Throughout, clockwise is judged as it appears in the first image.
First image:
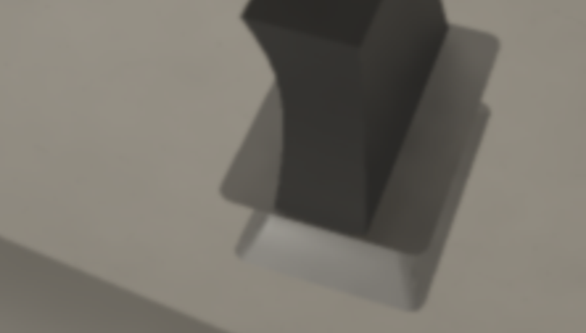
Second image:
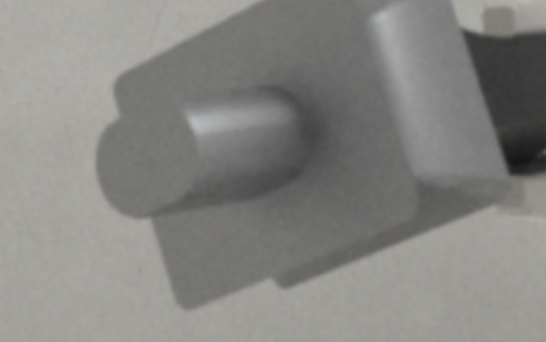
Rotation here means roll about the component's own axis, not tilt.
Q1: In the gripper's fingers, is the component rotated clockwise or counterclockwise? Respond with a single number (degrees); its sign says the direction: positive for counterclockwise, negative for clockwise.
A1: -19

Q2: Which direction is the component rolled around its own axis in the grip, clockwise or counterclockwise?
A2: clockwise
